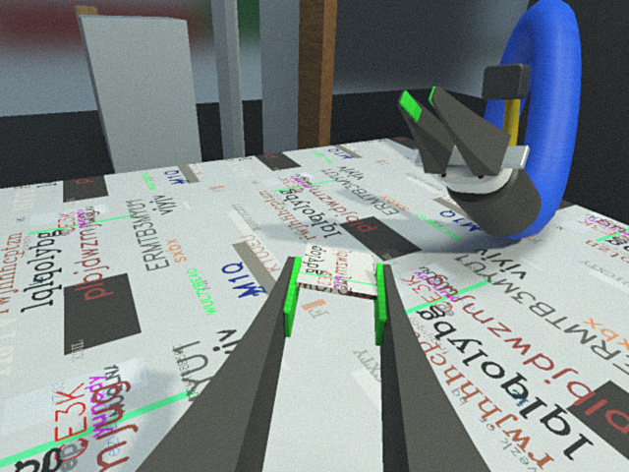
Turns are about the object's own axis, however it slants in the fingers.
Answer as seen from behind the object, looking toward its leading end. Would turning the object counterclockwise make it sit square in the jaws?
Yes
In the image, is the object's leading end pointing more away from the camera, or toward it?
Away
